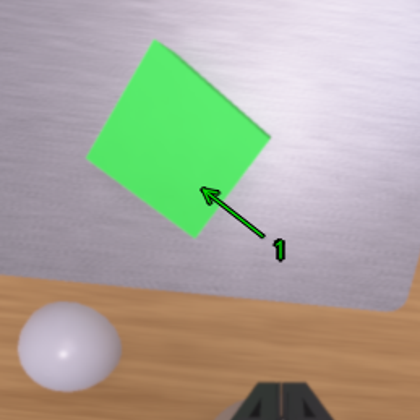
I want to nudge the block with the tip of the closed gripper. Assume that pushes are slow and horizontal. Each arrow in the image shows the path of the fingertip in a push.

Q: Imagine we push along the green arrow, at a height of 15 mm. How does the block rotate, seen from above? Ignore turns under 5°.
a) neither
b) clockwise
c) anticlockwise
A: b
